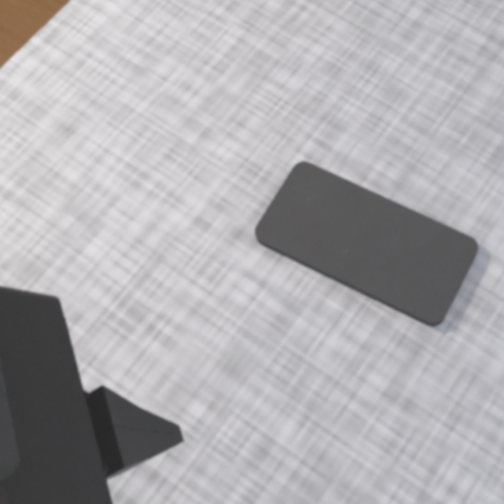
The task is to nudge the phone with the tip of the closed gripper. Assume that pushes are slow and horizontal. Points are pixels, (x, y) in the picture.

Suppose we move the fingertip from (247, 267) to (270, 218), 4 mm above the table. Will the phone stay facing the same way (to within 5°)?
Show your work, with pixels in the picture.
In the picture, it goes mostly up.
The center of mass is at (366, 241).
The push's line passes left of the center of mass.
Pushing up, left of the center of mass, turns it clockwise.
Answer: No
